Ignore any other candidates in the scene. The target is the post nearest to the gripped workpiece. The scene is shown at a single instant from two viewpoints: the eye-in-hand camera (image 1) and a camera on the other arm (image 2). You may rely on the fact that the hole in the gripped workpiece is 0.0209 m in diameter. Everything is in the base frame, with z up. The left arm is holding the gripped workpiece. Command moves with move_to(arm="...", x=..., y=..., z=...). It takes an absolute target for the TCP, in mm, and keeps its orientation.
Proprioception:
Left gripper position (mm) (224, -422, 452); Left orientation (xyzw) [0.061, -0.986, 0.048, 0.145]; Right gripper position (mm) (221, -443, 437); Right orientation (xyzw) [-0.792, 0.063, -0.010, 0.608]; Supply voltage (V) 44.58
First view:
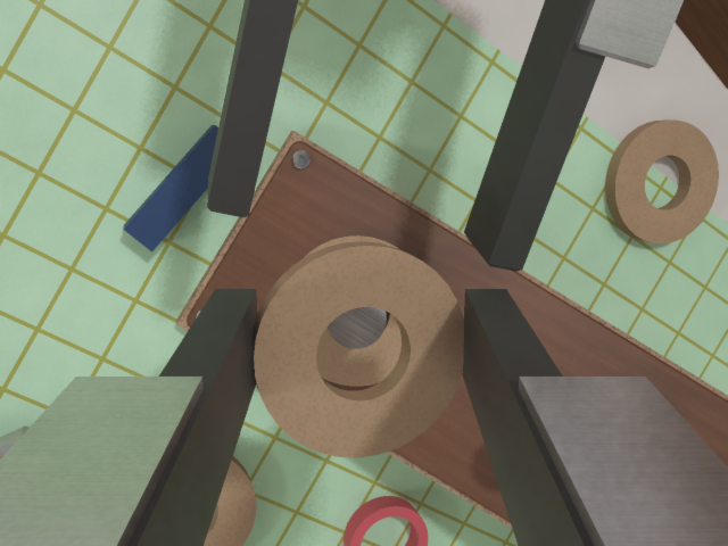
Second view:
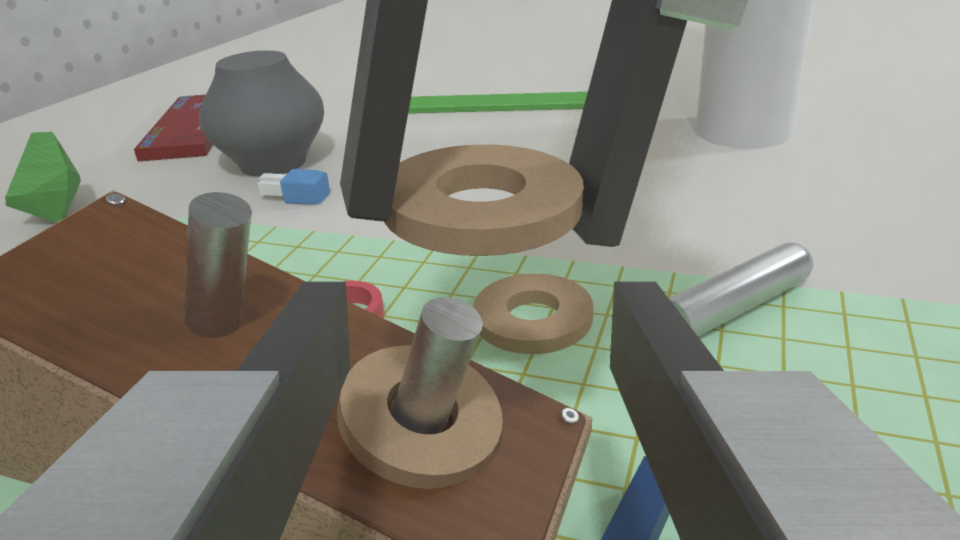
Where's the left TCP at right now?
(224, -422, 452)
